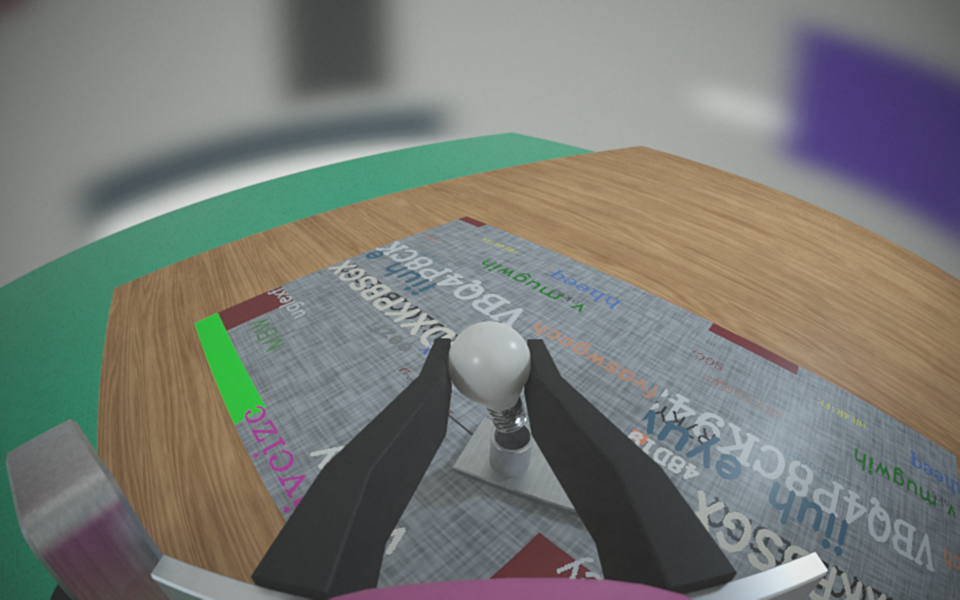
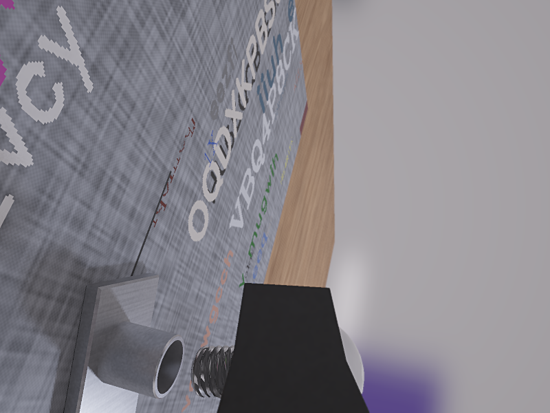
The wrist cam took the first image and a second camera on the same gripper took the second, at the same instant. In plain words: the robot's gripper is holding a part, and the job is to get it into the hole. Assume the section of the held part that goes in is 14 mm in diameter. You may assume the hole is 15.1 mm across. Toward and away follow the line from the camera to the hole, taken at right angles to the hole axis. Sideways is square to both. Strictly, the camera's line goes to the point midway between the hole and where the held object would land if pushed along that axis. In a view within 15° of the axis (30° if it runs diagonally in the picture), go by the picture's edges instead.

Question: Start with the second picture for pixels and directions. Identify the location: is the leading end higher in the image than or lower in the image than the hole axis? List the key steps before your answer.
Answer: Leading end at (202, 371), hole at (170, 366)
Gap along the axis ≈ 10.2 mm
Pushed straight in, it lands at (170, 362)
Its miss has a component of 3.8 px up in the image
Scale that way ≈ 3.75 px/mm
Offset = 3.8 / 3.75 = 1.0 mm
So: higher

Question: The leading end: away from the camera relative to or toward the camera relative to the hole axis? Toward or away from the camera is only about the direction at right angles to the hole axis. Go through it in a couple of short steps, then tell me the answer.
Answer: The second picture: leading end at (202, 371), hole at (170, 366)
The first picture: leading end at (509, 419), hole at (512, 435)
Let g be the gap along the axis, d the offset away from the second picture's camera, and s the offset downward in the second picture
s ≈ -1.0 mm
In the second picture it looks 9.0 mm out along the axis: 0.93 g + 0.37 d = 9.0
In the first picture it looks -1.6 mm across the axis (right is positive): 0.65 d + 0.76 s = -1.6
Solving: g = 10.2 mm, d = -1.3 mm
So: toward

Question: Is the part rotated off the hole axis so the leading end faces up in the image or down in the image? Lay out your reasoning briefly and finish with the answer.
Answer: Leading end at (202, 371)
30 mm back along its center line: (303, 372)
If it were straight, that would be at (305, 399)
The difference has a component of 24.9 px up in the image
At about 4.07 px/mm, that's 24.9 / 4.07 = 6.1 mm
Its rear end leans asin(6.1 / 30) = 12° that way, so its leading end points down in the image
So: down

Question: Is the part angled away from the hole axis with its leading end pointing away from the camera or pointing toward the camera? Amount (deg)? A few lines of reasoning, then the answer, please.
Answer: If it were straight, the part would be seen about 72° from end-on
It's seen about 61° from end-on
Its rear end leans 72 - 61 = 11° toward the camera, so its leading end points away from the camera
So: away, 11°
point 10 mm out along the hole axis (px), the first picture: (514, 420)
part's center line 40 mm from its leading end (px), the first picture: (482, 343)
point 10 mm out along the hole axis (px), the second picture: (202, 375)
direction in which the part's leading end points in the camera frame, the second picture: [-0.94, 0.11, 0.31]
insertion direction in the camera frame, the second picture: [-0.96, -0.16, 0.23]
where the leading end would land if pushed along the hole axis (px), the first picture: (508, 435)

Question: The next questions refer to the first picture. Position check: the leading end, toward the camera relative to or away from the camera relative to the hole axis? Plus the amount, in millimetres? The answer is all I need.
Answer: toward, 0.3 mm

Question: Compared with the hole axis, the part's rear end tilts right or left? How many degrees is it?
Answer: left, 17°

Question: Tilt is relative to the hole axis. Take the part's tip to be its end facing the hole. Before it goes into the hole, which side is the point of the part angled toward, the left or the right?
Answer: It's angled toward the right.
